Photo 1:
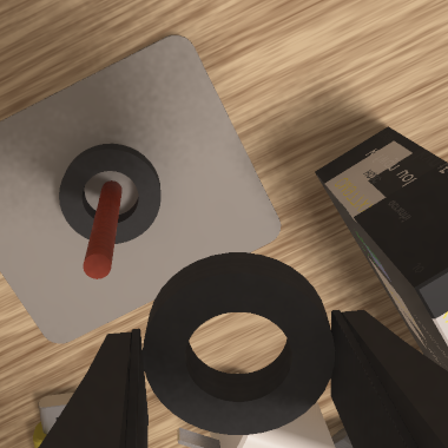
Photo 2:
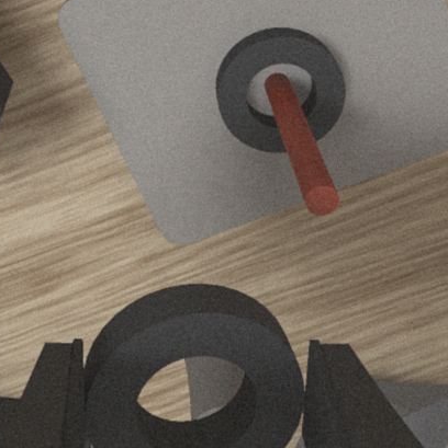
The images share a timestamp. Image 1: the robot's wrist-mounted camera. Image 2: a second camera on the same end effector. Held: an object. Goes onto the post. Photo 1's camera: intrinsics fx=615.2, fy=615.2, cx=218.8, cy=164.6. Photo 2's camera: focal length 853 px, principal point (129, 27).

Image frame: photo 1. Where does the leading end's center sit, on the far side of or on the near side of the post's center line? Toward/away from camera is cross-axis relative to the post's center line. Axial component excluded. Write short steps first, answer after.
Photo 1: leading end at (237, 332), post at (97, 266)
Photo 2: leading end at (187, 373), post at (322, 200)
Let g be the gap along the axis, d the offset away from photo 1's camera, and s the offset to the right in photo 1
s ≈ 28.7 mm
In photo 1 it looks 7.6 mm out along the axis: 0.44 g + 0.88 d - 0.19 s = 7.6
In photo 2 it looks 17.7 mm out along the axis: 0.55 g - 0.75 d - 0.36 s = 17.7
Solving: g = 42.3 mm, d = -6.3 mm
Answer: Near side
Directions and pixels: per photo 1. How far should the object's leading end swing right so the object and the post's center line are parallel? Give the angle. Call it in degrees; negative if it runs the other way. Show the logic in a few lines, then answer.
Leading end at (237, 332)
10 mm back along its center line: (238, 367)
If it were straight, that would be at (245, 365)
The difference has a component of 6.9 px left
At about 6.03 px/mm, that's 6.9 / 6.03 = 1.1 mm
Its back end leans asin(1.1 / 10) = 6° that way, so its leading end points right
Answer: -6
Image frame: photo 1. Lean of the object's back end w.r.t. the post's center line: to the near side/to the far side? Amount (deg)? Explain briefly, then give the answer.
Leading end at (237, 332)
10 mm back along its center line: (238, 367)
If it were straight, that would be at (245, 365)
The difference has a component of 2.5 px to the far side
At about 5.27 px/mm, that's 2.5 / 5.27 = 0.5 mm
Its back end leans asin(0.5 / 10) = 3° that way, so its leading end points to the near side
Answer: 3 degrees to the far side
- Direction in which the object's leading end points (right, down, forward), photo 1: [0.01, -0.33, 0.94]
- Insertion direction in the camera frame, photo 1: [-0.10, -0.28, 0.95]
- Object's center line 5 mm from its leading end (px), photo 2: (193, 396)
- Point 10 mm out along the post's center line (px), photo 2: (333, 229)
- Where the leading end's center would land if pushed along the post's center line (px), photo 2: (175, 221)
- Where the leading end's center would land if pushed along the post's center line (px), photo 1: (214, 238)
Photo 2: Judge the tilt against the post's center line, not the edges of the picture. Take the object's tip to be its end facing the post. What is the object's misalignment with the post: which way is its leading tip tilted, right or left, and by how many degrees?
Left, 7 degrees
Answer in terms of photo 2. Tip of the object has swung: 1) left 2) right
1
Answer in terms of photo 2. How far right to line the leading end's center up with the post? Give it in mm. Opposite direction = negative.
29.3
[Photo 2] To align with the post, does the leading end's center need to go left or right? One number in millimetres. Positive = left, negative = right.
-29.3
